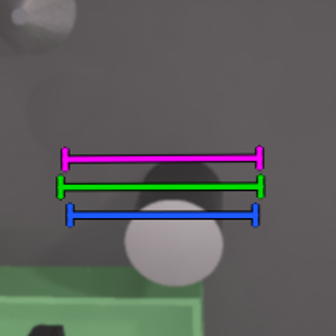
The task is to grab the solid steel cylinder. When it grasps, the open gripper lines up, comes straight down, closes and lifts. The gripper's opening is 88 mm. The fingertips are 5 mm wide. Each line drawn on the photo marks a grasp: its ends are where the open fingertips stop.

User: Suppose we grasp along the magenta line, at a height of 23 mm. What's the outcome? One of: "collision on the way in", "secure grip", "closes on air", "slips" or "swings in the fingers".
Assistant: closes on air
